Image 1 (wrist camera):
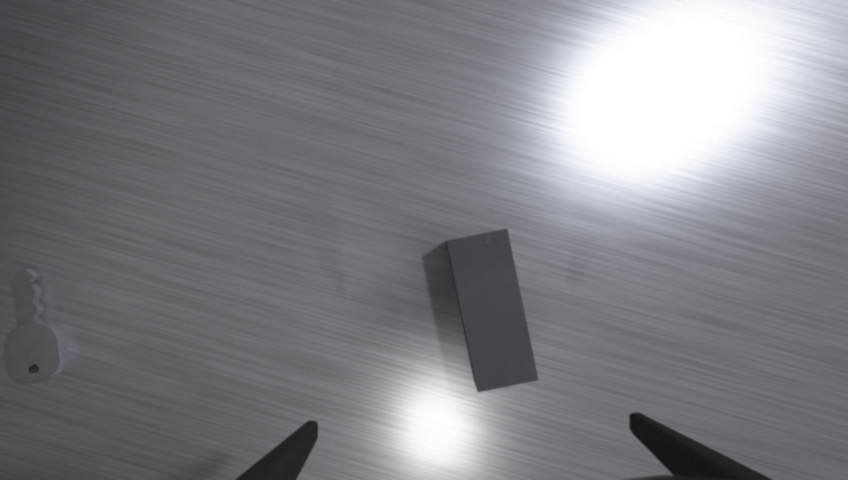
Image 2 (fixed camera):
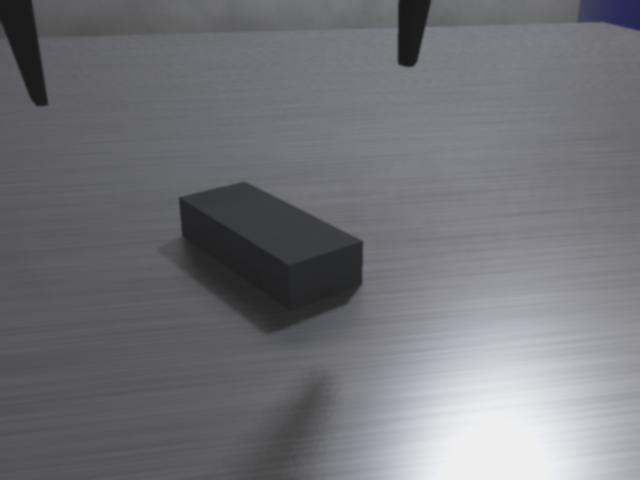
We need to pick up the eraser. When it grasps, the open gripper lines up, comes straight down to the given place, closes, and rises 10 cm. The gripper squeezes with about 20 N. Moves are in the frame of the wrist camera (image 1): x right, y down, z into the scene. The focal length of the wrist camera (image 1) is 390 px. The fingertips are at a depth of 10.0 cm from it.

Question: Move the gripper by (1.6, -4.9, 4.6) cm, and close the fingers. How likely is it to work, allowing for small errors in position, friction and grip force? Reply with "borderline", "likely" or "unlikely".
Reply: borderline
